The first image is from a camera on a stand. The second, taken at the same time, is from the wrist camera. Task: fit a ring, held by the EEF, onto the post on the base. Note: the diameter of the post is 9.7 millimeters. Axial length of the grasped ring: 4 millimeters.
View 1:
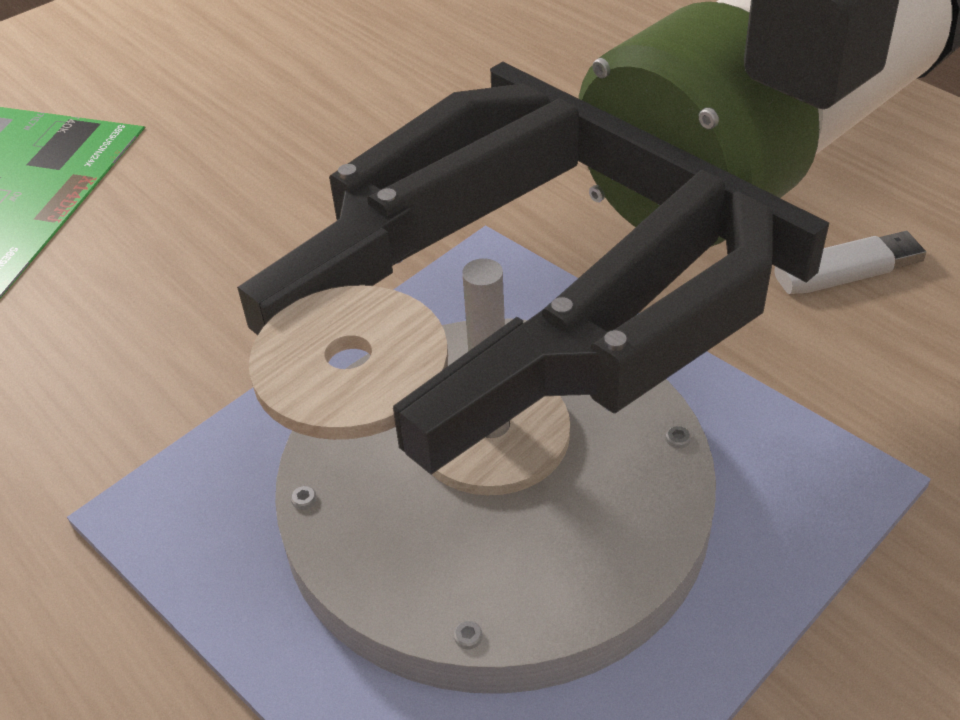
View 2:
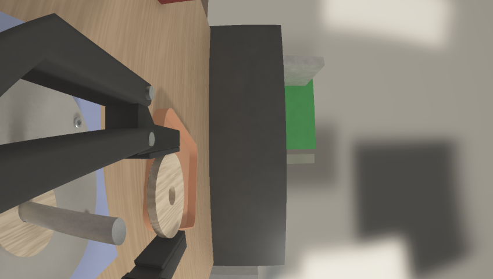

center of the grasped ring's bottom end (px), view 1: (350, 365)
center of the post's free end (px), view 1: (482, 271)
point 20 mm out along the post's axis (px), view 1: (478, 204)
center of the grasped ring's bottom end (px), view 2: (164, 194)
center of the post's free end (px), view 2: (119, 231)
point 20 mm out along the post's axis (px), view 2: (173, 237)
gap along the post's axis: 1.5 mm
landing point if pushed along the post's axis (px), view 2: (161, 194)
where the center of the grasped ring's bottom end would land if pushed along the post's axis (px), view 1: (351, 370)
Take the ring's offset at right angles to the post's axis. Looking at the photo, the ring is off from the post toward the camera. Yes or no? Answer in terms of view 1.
Yes
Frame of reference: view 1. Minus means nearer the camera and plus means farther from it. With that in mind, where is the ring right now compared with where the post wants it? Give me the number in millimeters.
-27.8 mm
